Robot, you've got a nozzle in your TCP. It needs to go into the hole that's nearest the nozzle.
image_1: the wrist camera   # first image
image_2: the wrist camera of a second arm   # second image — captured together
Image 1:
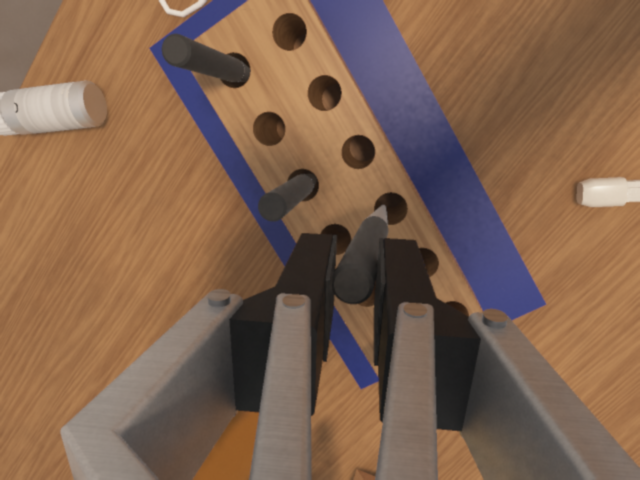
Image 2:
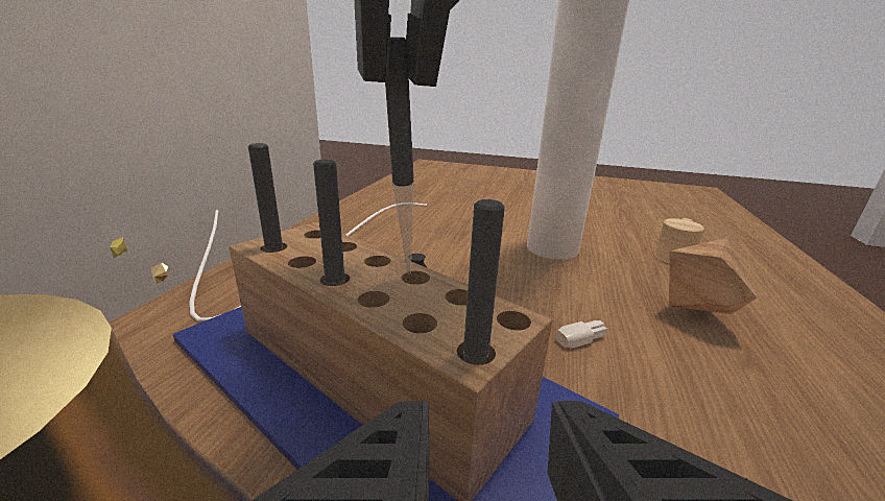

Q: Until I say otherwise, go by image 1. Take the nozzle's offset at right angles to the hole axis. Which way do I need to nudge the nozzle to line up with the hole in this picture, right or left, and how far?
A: Right, 4 mm
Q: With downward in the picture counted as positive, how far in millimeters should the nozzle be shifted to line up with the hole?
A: +1 mm
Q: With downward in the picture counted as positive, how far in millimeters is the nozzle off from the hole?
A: -1 mm
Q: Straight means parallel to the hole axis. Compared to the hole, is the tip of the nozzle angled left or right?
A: Right.
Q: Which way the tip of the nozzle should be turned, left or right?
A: It should be turned to the left.
